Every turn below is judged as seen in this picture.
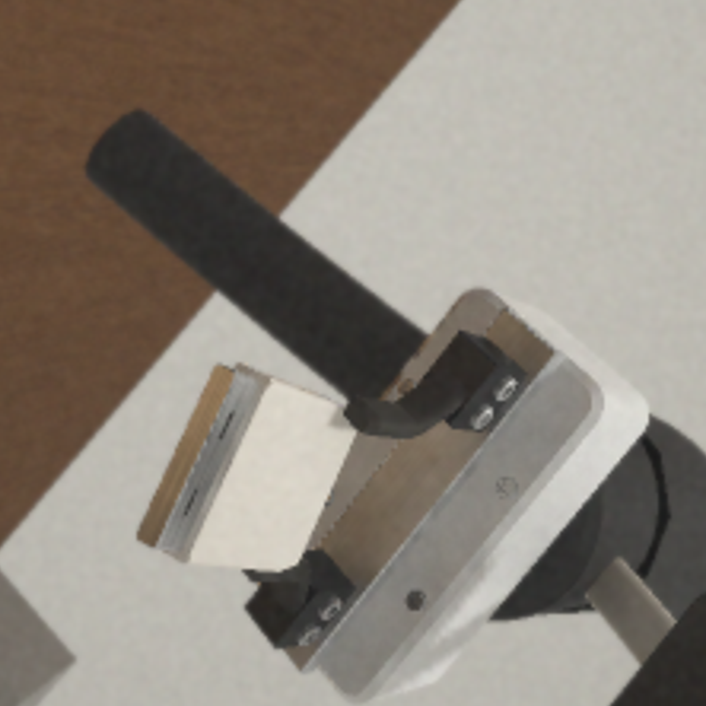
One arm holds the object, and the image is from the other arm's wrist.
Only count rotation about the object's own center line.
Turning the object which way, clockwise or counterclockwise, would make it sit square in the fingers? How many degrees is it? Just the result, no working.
18° clockwise

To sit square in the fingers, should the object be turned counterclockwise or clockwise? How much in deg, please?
18° clockwise
